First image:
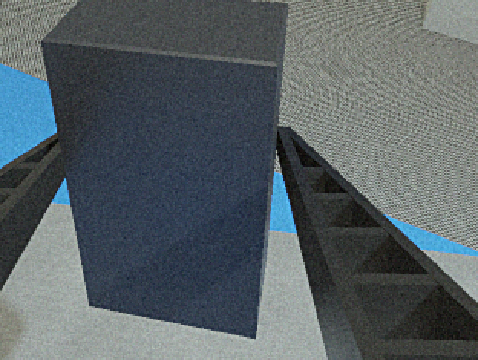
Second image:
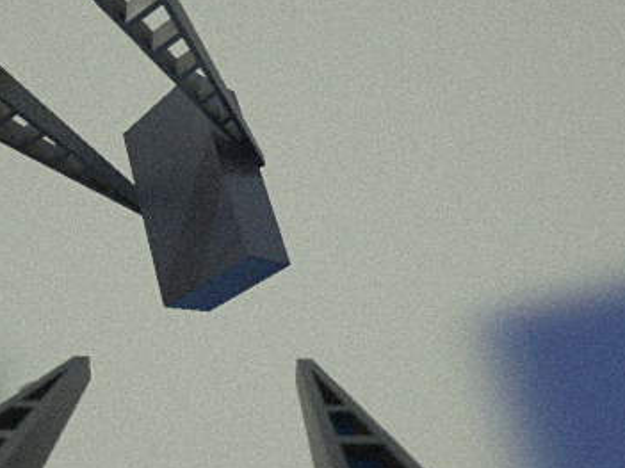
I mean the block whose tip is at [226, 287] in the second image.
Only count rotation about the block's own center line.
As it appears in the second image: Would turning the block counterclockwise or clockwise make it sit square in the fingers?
clockwise

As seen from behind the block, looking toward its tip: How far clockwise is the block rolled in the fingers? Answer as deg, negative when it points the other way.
11

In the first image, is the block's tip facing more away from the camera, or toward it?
away

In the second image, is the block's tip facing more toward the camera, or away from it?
toward
